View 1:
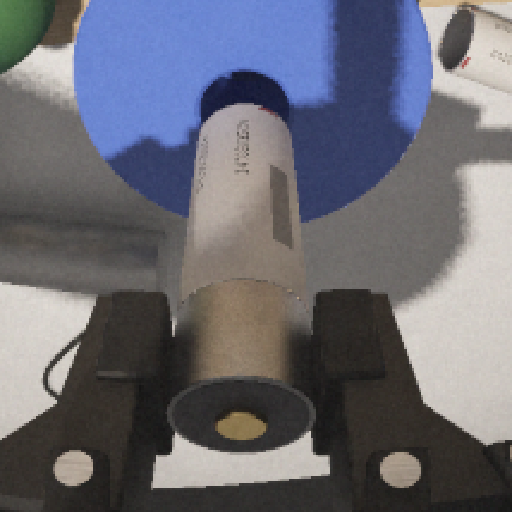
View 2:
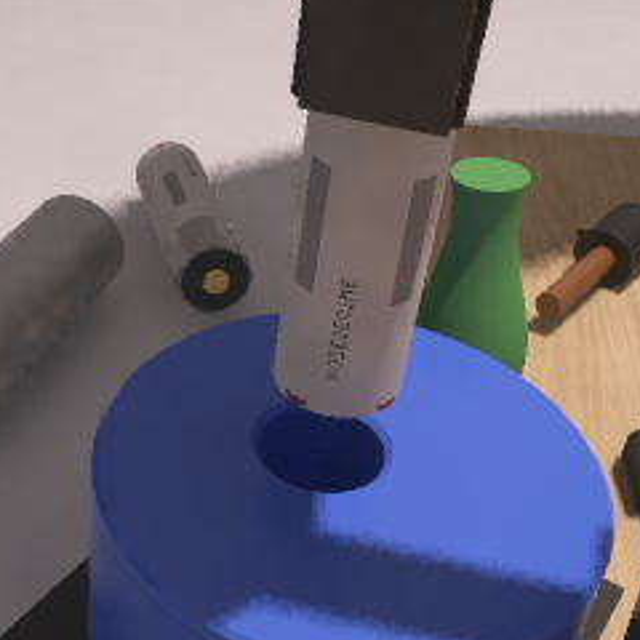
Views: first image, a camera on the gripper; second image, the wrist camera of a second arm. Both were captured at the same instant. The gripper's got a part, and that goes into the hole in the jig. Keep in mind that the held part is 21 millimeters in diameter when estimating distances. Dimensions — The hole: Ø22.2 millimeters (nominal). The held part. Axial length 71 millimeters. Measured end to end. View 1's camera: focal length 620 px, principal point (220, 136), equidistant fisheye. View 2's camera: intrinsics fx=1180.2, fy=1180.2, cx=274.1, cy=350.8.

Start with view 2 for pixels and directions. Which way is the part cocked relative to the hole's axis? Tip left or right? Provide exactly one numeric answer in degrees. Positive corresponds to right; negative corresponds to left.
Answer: 0
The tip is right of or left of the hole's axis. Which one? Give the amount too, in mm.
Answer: right, 1 mm
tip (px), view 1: (244, 144)
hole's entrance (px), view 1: (244, 113)
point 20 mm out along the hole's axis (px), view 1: (243, 160)
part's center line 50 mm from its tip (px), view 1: (243, 314)
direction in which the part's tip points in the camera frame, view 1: [0.04, -0.53, 0.85]
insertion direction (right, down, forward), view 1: [0.04, -0.53, 0.85]
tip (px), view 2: (336, 377)
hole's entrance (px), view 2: (322, 442)
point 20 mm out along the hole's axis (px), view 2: (338, 349)
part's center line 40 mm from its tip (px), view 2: (375, 159)
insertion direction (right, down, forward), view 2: [-0.11, 0.80, 0.60]
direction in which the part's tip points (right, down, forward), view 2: [-0.11, 0.79, 0.60]
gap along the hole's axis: 14 mm
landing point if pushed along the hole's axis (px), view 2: (325, 444)
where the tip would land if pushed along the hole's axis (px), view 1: (245, 111)
